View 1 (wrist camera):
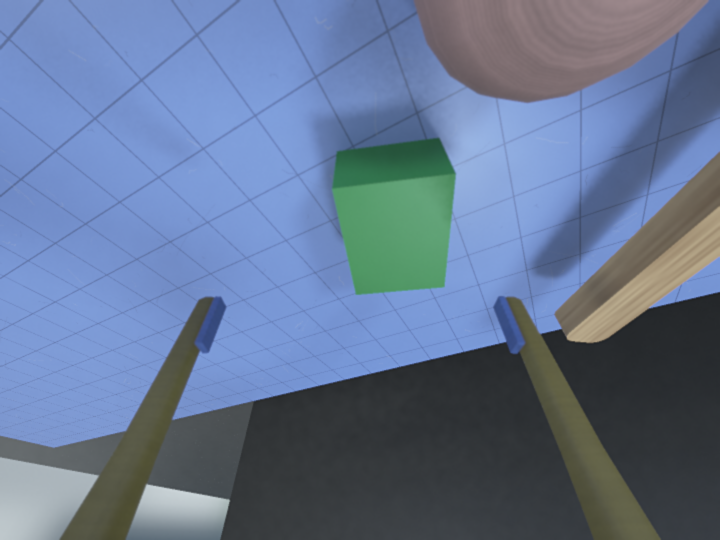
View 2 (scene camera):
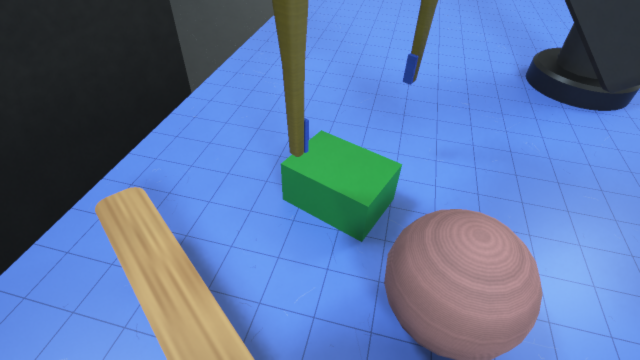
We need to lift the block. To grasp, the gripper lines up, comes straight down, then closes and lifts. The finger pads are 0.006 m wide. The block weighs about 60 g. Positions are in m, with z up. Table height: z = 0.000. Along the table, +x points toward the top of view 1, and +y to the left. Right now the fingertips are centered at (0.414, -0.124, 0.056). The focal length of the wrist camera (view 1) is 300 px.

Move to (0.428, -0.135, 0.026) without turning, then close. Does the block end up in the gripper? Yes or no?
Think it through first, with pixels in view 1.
Open fingertips: (269, 214) and (511, 214)
Their height above the table: 0.026 m
Way in: clear.
The fingers overlap it by 0.003 m from their tips.
Width at the pads: 0.041 m
Once gripped, the pads press on it about 10° from head-on.
Weight: about 60 g
Center of mass: (393, 223), 0.013 m horizontally from the middle of where it's gripped
The pads can hold that.
Answer: Yes
